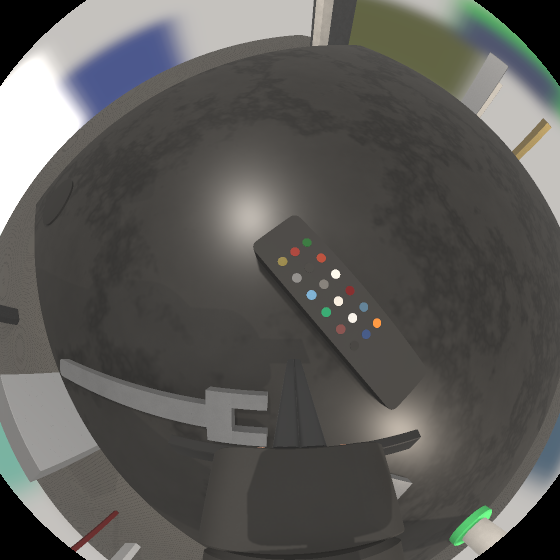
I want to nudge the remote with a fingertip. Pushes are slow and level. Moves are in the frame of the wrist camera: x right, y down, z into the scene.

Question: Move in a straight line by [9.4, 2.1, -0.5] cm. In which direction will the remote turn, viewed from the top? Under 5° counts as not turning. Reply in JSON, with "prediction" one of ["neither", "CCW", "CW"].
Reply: {"prediction": "CCW"}

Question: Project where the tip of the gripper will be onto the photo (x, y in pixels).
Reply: [407, 377]

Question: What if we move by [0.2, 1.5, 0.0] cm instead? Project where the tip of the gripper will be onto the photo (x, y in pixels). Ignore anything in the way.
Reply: [295, 378]

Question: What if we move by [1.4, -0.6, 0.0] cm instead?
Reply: [313, 352]
